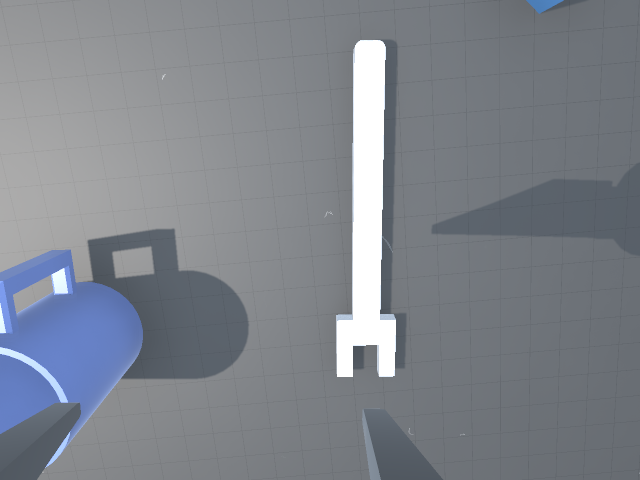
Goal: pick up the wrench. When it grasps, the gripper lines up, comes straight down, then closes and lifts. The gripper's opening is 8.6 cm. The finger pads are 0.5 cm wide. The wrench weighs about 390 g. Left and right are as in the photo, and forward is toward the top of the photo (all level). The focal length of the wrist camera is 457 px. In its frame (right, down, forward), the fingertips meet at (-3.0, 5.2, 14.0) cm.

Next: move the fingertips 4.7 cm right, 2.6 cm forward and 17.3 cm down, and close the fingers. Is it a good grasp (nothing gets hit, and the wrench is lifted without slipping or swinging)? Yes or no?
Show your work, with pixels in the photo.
Open fingertips: (276, 221) and (405, 225)
Their height above the table: 0.4 cm
Way in: clear.
The fingers overlap it by 0.7 cm from their tips.
Width at the pads: 1.9 cm
Once gripped, the pads press on it about 5° from head-on.
Weight: about 390 g
Center of mass: (366, 235), 0.8 cm horizontally from the middle of where it's gripped
The pads can hold that.
Answer: Yes
